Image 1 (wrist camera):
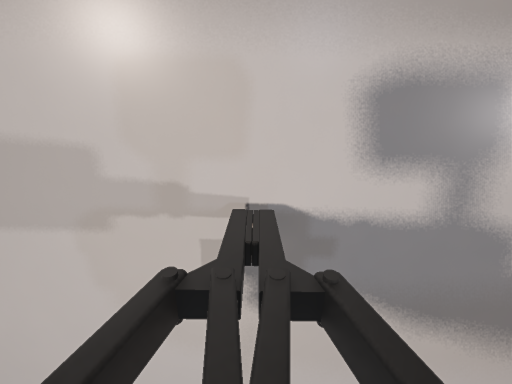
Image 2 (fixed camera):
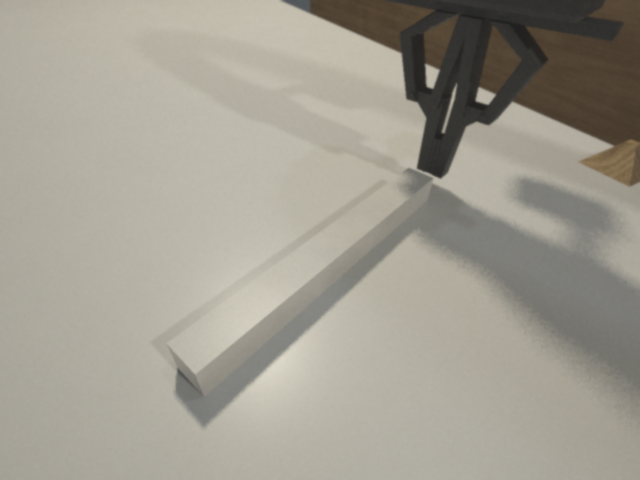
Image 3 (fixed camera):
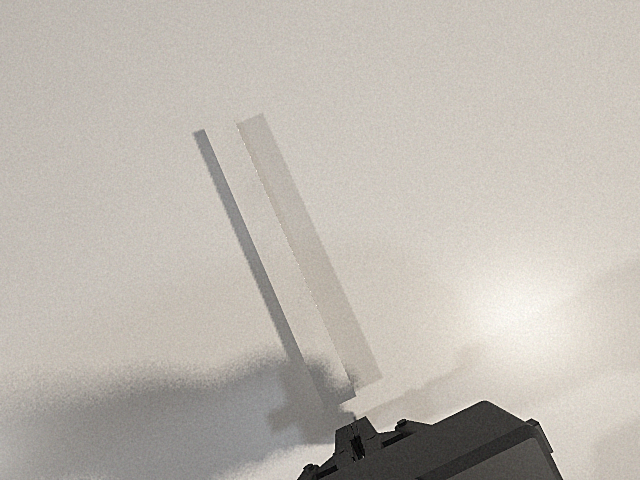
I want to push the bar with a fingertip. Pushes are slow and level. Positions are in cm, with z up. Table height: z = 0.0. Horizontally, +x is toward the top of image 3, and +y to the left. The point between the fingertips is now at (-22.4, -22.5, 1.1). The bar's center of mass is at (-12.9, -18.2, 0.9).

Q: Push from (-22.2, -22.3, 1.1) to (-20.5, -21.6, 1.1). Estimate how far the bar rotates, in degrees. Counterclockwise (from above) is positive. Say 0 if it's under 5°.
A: 0
